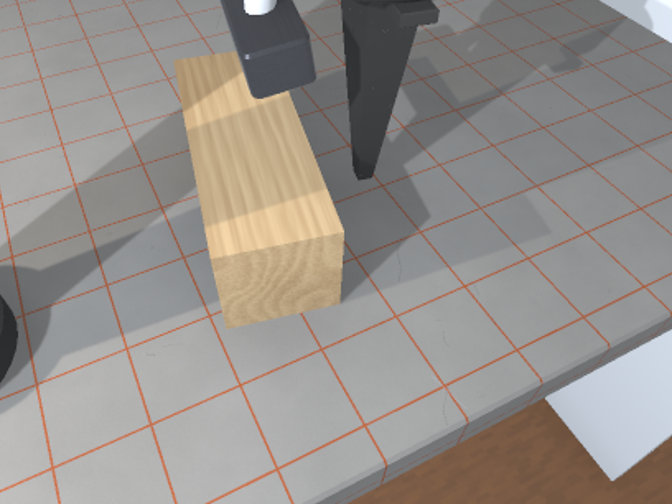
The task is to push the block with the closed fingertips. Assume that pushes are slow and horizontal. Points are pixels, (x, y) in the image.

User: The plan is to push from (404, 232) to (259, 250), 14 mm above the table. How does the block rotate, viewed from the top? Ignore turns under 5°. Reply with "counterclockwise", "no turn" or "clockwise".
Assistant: clockwise
